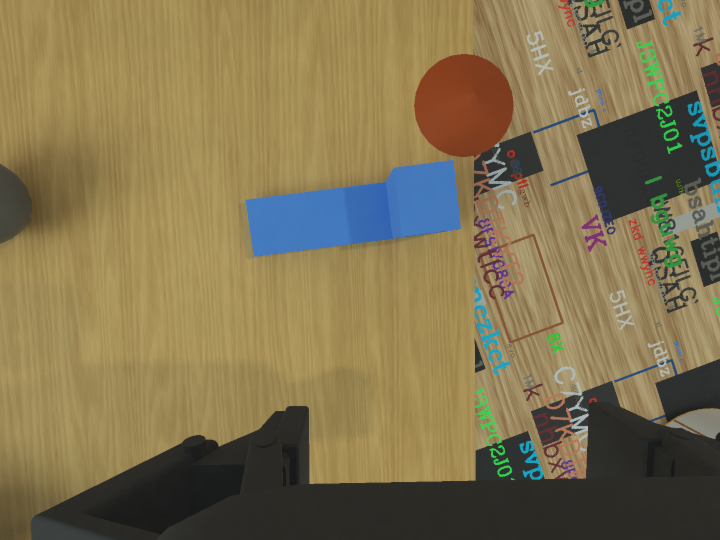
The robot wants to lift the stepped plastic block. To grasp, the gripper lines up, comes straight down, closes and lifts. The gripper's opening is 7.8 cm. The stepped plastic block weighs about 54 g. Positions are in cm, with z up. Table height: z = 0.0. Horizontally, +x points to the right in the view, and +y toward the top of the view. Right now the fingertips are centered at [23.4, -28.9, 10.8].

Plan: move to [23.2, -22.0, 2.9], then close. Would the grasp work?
Yes

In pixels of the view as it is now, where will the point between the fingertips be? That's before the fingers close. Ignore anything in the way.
[402, 217]

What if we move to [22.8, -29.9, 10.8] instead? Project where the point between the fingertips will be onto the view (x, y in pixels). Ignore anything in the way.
[427, 476]

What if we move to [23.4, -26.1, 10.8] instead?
[451, 345]

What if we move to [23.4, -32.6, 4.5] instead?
[409, 442]

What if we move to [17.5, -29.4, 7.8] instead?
[264, 412]

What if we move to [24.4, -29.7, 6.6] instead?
[443, 402]

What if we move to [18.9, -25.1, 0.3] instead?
[320, 276]

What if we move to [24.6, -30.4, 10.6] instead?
[487, 486]
